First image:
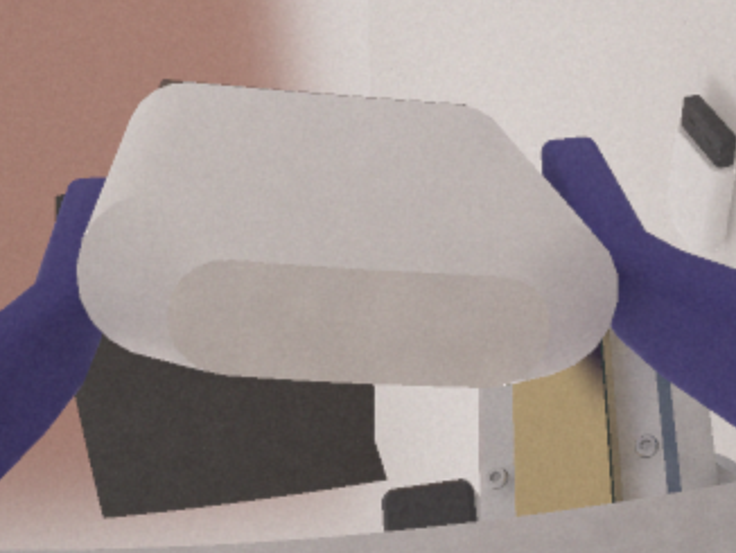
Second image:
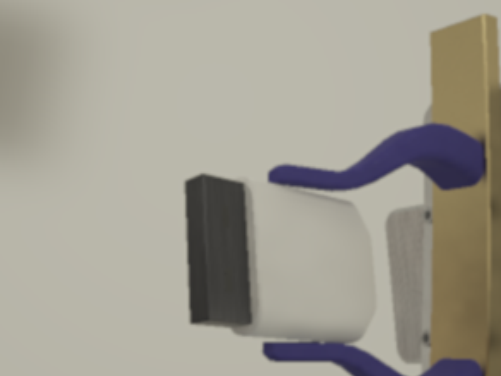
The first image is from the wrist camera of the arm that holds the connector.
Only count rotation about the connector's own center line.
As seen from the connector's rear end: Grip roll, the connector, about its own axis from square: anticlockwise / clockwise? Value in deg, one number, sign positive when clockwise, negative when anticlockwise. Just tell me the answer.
10

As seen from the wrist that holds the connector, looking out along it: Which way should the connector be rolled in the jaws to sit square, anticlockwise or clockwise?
Anticlockwise

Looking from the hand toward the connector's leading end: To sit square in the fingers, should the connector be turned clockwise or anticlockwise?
Anticlockwise

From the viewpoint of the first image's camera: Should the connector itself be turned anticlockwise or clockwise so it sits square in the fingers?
Anticlockwise
